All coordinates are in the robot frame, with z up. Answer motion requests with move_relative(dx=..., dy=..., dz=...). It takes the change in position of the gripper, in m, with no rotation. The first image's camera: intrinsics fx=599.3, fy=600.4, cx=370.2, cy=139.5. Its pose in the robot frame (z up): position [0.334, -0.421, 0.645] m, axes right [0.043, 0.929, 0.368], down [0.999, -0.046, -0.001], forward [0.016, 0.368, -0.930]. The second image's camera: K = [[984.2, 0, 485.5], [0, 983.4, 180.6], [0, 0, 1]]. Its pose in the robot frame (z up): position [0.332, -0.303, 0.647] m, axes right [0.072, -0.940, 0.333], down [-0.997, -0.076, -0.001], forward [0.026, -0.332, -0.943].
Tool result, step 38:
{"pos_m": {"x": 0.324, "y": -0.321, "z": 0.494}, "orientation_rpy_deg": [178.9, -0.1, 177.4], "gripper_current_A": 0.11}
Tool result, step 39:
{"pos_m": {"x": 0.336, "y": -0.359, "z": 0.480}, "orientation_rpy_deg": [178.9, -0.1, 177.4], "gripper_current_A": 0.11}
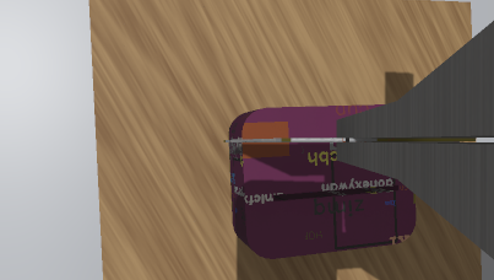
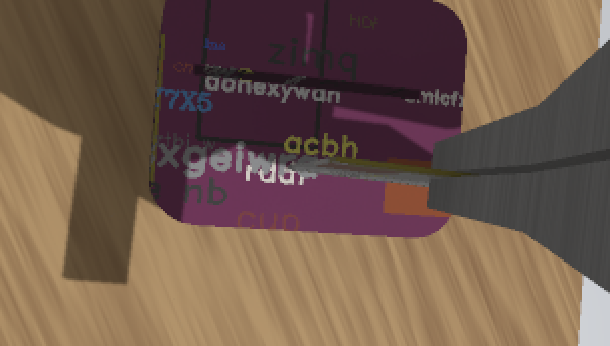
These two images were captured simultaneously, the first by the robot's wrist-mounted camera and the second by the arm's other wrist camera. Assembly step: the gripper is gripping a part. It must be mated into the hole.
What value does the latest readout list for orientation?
[178.9, -0.1, 177.4]

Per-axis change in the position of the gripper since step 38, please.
{"x": 0.012, "y": -0.038, "z": -0.014}

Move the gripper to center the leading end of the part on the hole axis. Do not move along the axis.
move_relative(dx=0.023, dy=0.021, dz=0.000)
